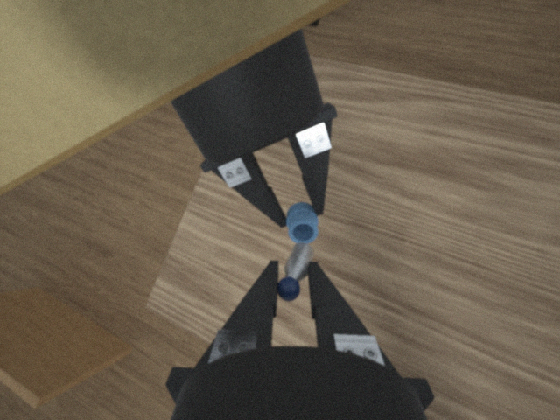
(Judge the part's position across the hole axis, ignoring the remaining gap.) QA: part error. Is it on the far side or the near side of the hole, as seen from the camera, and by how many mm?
Far side, 7.4 mm

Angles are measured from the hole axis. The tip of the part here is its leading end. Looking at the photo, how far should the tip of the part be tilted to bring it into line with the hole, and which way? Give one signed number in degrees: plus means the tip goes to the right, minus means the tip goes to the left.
-17°

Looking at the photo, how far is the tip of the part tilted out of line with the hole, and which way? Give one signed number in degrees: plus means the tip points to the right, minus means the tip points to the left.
17°
